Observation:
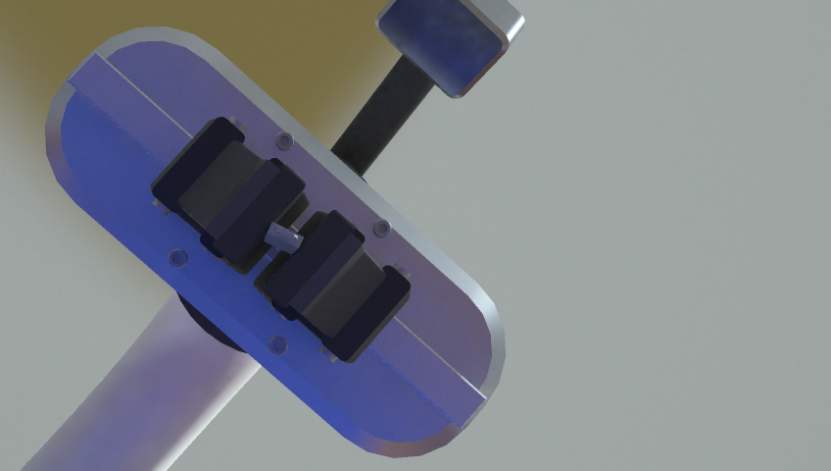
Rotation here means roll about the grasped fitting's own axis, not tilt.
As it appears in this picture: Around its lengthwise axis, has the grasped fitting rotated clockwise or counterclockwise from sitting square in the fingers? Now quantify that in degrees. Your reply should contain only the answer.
counterclockwise, 16°

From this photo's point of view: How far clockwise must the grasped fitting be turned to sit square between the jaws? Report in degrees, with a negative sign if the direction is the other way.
16

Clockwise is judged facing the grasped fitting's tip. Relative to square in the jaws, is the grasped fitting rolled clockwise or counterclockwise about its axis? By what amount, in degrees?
counterclockwise, 16°

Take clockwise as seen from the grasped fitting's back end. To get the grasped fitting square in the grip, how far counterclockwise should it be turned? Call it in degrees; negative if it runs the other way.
16
